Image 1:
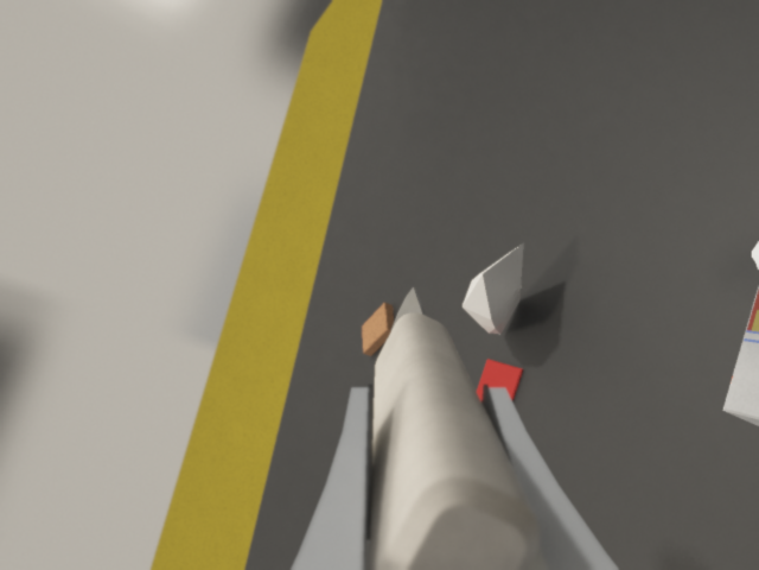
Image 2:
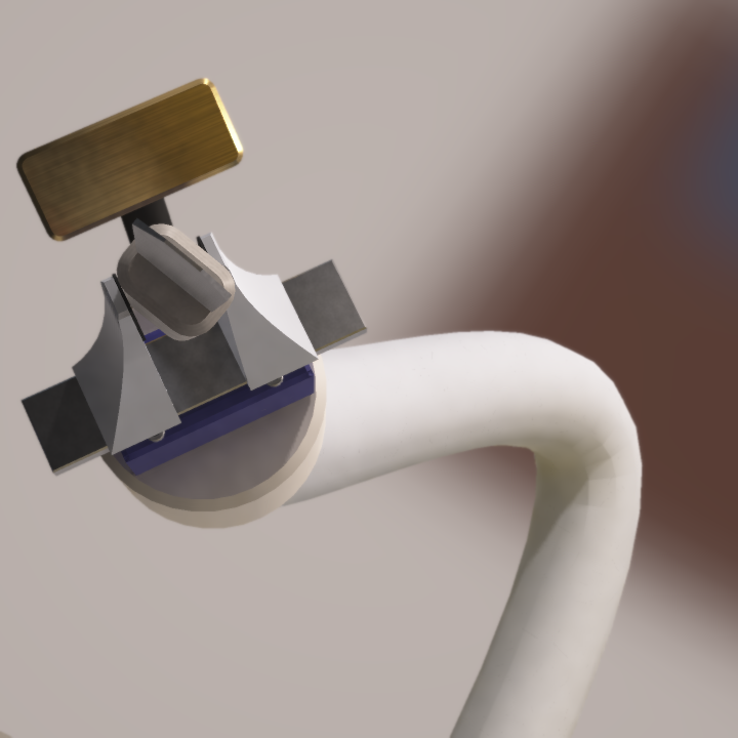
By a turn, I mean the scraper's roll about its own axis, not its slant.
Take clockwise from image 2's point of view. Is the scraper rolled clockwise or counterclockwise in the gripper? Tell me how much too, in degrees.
Counterclockwise, 26°

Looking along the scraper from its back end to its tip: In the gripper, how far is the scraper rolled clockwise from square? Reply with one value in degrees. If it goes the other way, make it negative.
26

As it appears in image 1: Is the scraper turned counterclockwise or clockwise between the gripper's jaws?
Clockwise

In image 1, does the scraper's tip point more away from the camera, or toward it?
Away
